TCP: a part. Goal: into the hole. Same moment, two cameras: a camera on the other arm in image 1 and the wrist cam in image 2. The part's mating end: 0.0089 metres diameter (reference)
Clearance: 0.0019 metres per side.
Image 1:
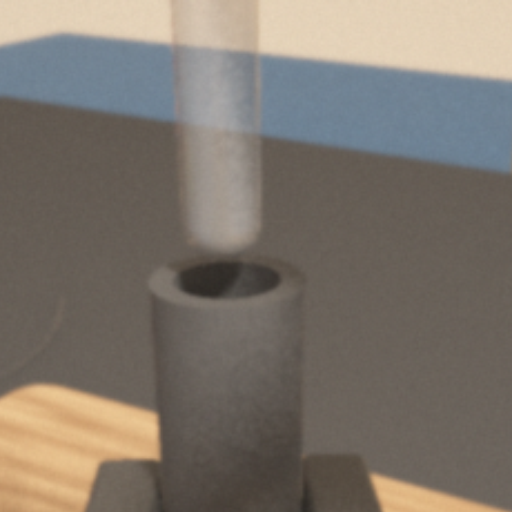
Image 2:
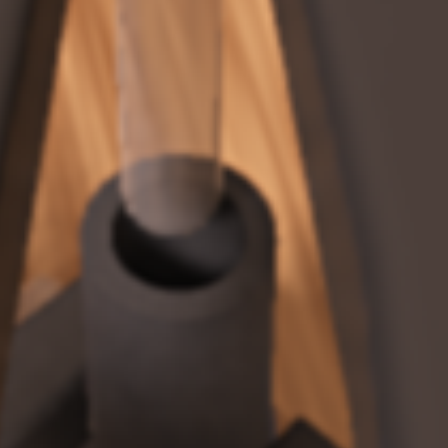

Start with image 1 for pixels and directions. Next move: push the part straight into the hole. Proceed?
Yes. It's lined up and straight, so guide it straight in.
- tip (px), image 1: [222, 257]
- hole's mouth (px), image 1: [227, 279]
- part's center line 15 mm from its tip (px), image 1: [218, 119]
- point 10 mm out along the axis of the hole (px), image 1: [224, 192]
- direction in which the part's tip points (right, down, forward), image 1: [0.03, 0.84, 0.54]
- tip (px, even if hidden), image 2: [171, 215]
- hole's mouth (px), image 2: [178, 233]
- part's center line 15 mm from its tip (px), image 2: [170, 106]
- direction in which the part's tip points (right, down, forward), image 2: [0.02, 0.77, 0.63]
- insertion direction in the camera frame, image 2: [0.02, 0.77, 0.64]
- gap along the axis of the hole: 2.7 mm
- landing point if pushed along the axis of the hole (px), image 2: [172, 233]
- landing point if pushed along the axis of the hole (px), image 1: [223, 280]
